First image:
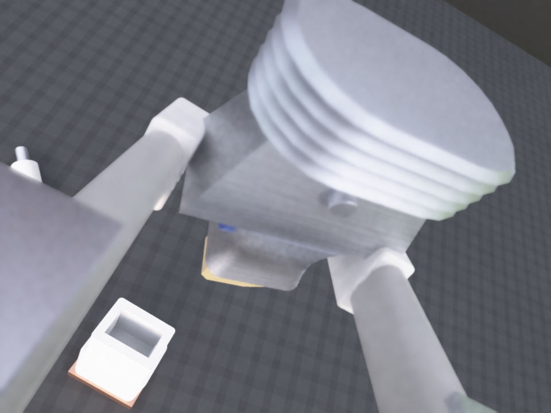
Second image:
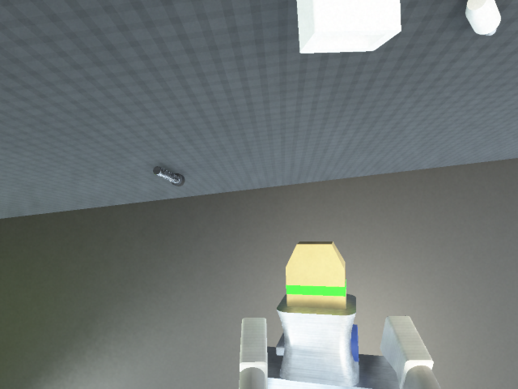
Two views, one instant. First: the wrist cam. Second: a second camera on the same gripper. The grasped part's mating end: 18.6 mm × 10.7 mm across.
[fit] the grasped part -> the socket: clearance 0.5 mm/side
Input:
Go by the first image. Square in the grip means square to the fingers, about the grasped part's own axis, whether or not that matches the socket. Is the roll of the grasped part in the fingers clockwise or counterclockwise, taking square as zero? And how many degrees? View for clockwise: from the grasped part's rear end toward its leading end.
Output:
Counterclockwise, 15°

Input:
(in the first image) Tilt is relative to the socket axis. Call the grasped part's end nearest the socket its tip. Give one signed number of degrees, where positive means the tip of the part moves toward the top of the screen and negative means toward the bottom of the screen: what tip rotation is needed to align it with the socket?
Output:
-5

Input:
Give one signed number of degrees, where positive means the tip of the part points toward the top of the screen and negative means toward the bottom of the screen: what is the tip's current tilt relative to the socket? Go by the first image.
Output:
5

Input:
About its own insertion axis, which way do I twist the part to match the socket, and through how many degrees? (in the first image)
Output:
Clockwise, through 23 degrees.

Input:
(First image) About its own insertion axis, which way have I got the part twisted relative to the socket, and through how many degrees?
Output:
Counterclockwise, through 23 degrees.

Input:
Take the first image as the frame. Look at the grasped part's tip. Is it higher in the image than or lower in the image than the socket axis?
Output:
Lower

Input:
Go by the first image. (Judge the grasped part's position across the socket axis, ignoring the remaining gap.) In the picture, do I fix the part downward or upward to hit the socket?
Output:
Fix it upward in the picture.
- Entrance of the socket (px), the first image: [135, 332]
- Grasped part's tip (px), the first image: [226, 272]
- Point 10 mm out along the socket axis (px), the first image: [140, 323]
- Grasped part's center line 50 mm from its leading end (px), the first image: [321, 175]
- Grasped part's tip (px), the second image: [315, 242]
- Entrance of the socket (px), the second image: [347, 42]
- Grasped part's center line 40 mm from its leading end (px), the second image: [320, 362]
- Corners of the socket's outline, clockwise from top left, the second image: [323, 36], [385, 34], [368, 47], [312, 49]
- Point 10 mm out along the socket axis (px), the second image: [349, 74]
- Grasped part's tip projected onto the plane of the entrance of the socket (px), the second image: [303, 46]
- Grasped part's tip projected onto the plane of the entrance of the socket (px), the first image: [168, 344]
